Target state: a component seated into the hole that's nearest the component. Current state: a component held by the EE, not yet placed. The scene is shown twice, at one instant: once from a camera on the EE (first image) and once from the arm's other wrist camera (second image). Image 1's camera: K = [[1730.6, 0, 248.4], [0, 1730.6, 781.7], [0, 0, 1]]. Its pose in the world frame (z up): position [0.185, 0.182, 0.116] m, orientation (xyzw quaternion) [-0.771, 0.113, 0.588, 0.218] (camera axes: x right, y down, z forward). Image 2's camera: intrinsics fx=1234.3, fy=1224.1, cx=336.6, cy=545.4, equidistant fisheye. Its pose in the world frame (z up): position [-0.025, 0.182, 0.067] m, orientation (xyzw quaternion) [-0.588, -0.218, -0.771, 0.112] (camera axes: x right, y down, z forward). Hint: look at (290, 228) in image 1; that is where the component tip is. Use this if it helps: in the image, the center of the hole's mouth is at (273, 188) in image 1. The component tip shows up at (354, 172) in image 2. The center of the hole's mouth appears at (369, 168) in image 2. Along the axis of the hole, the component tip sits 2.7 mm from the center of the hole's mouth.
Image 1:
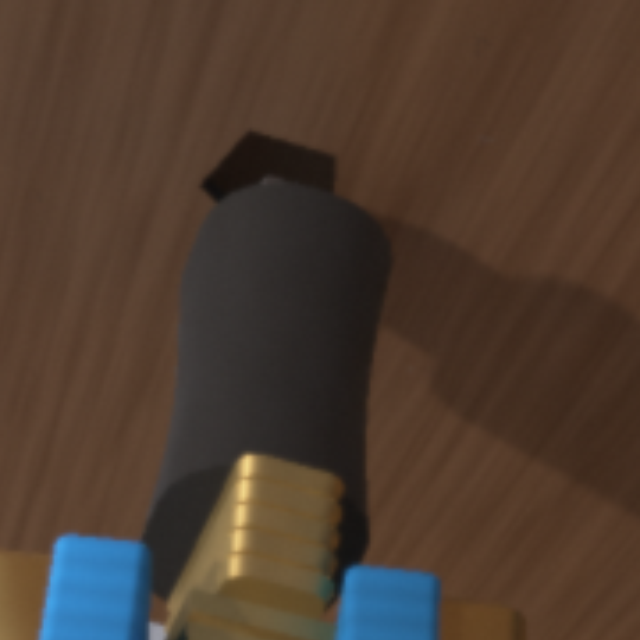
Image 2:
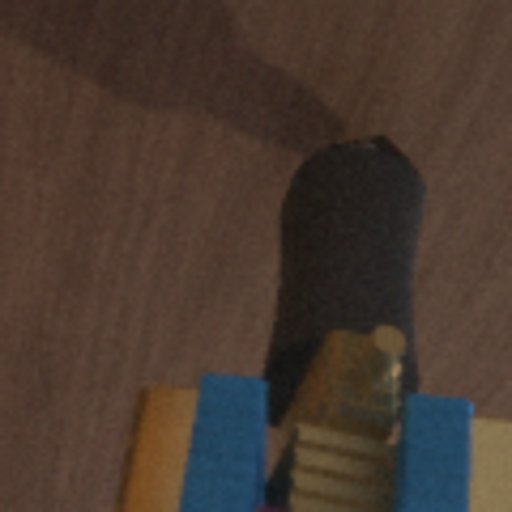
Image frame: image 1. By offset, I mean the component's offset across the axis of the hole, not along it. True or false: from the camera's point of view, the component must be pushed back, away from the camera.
False
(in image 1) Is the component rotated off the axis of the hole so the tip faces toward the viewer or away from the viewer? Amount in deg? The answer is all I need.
1 deg away
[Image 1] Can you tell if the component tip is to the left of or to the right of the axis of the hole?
right
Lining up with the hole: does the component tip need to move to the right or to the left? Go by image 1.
left
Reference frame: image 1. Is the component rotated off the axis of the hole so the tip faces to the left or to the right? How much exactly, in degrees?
1 deg right
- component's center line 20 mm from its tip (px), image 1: (267, 410)
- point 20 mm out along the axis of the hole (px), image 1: (254, 369)
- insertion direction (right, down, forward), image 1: [0.08, -0.88, 0.47]
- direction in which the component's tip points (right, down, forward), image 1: [0.10, -0.87, 0.48]
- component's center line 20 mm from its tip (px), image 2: (344, 294)
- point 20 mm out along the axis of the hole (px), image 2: (357, 287)
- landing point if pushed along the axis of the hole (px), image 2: (356, 157)
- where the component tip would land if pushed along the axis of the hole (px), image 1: (292, 206)
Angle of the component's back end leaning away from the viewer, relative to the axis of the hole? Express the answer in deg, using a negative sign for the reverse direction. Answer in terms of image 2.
1
